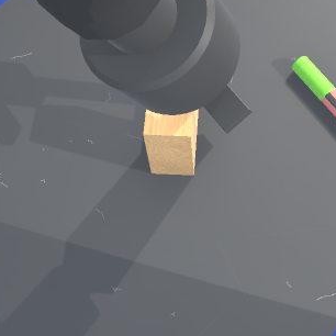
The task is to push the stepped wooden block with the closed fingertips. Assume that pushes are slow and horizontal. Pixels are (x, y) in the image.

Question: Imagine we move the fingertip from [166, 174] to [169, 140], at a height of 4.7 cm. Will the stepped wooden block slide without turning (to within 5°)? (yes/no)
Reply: yes
